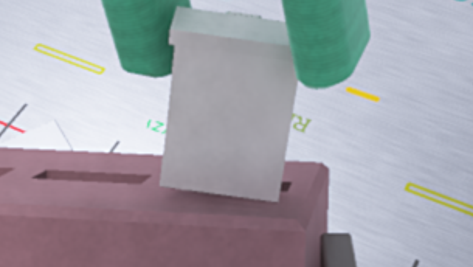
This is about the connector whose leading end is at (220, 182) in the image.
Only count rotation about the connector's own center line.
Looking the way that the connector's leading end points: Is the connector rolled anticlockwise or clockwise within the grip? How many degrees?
Anticlockwise, 20°
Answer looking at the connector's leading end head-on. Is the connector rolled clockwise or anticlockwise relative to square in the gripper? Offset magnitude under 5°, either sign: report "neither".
Clockwise
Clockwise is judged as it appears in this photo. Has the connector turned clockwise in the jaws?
No
